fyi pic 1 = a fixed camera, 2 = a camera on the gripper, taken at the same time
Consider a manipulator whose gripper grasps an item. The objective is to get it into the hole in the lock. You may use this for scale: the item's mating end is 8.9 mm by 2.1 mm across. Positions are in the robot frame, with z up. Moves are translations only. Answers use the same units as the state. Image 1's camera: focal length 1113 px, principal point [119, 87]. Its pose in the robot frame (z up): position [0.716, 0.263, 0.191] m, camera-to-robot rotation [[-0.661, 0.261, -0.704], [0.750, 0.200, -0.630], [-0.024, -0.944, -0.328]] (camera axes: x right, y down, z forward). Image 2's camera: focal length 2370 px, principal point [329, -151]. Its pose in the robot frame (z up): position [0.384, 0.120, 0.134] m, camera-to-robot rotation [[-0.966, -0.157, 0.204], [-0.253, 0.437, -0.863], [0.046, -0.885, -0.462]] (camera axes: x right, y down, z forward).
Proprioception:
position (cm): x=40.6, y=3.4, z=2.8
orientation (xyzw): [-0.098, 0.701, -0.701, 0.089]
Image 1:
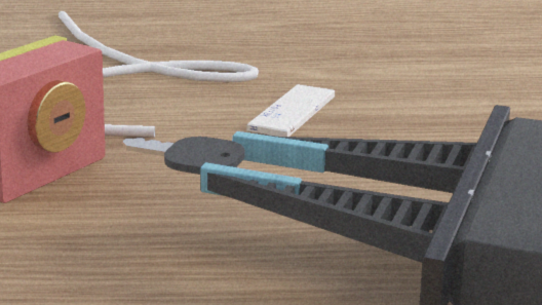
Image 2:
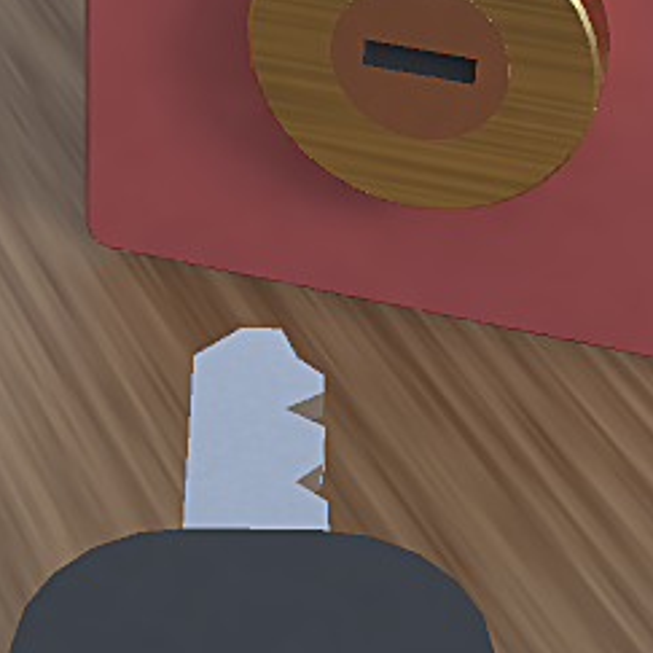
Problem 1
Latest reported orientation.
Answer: [-0.098, 0.701, -0.701, 0.089]

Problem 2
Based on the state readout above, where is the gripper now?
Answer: x=40.6, y=3.4, z=2.8

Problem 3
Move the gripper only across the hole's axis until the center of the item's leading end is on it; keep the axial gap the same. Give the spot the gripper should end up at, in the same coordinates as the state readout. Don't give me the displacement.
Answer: x=40.3, y=3.4, z=2.9
